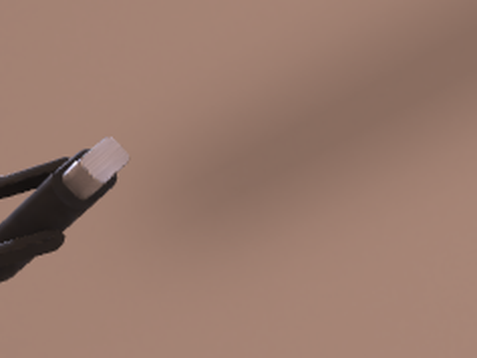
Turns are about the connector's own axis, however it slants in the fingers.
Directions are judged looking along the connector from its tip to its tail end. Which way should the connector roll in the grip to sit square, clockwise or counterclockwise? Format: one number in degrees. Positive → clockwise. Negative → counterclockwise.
-28
